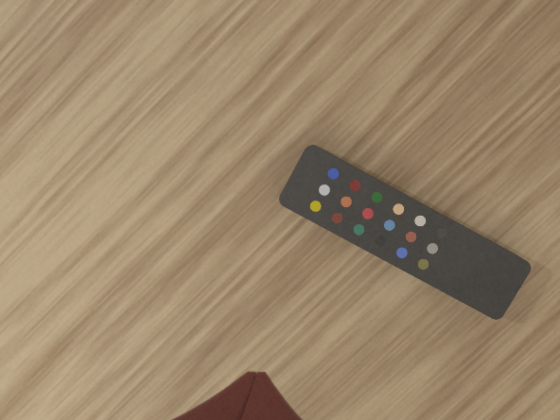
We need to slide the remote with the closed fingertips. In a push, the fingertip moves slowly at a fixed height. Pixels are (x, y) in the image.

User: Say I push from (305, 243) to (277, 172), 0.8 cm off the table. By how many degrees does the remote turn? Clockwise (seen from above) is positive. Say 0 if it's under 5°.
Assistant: 10
